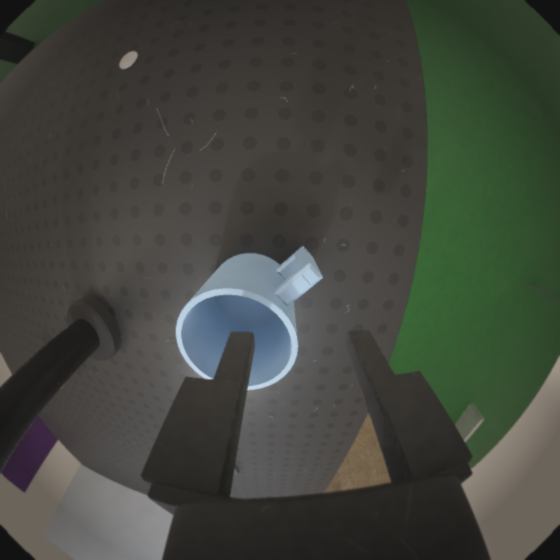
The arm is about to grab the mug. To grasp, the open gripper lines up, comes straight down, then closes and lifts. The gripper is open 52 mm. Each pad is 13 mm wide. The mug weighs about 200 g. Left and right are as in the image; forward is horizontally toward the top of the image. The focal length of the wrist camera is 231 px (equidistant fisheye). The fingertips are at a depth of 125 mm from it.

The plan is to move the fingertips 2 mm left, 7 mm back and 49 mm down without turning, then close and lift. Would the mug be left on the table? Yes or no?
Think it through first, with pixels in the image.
Open fingertips: [259, 312] and [327, 311]
Their height above the table: 40 mm
Way in: clear.
The fingers overlap it by 43 mm from their tips.
Width at the pads: 4 mm
Once gripped, the pads press on it about 5° from head-on.
Weight: about 200 g
Center of mass: [251, 306], 32 mm horizontally from the middle of where it's gripped
The pads can hold that.
Answer: No
